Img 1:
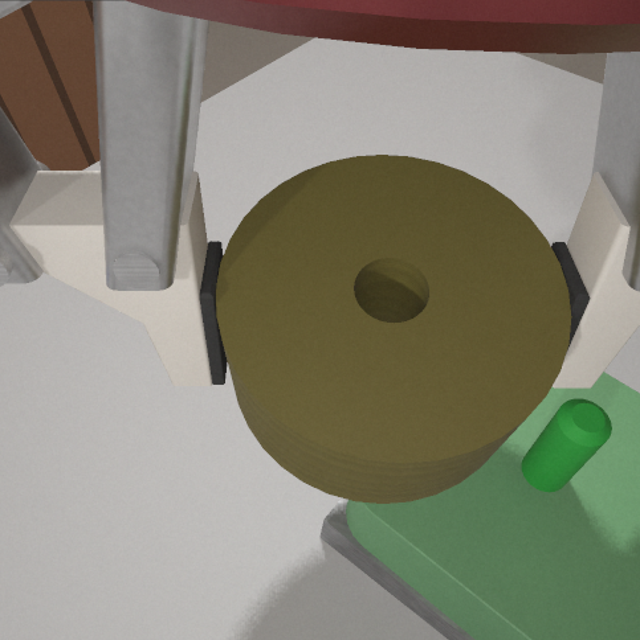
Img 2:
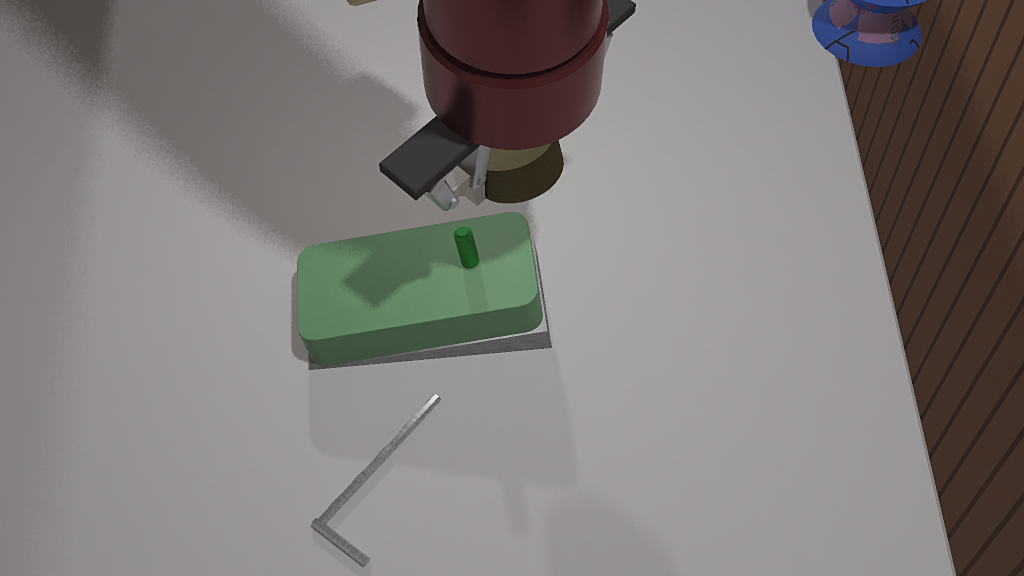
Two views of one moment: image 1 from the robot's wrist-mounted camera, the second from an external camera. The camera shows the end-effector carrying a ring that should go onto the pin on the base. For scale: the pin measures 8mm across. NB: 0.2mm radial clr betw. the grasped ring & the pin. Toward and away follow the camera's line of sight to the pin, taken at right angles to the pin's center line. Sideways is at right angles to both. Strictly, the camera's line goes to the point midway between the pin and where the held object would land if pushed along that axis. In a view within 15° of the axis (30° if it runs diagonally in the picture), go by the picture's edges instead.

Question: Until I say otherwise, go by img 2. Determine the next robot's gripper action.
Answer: Swing the ring's back end 4° to the right and 6° toward the viewer, pivoting on its leading end. Shift the ring 28.5 mm to the left and 16.6 mm toward the viewer. Then push it straight on.
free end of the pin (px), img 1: [588, 417]
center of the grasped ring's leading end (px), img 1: [374, 359]
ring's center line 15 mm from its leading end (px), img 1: [387, 308]
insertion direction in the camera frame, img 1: [0.01, 0.57, 0.82]
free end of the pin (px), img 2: [462, 231]
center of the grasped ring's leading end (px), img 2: [517, 169]
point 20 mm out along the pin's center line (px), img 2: [454, 201]
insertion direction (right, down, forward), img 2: [0.13, 0.58, 0.81]
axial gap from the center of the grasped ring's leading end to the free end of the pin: 11.3 mm
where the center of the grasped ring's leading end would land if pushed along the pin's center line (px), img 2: [521, 187]
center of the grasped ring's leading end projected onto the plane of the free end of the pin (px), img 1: [367, 397]
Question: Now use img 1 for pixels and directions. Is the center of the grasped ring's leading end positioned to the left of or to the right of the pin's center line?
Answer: left
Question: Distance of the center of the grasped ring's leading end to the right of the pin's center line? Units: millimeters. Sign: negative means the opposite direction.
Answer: -29.9
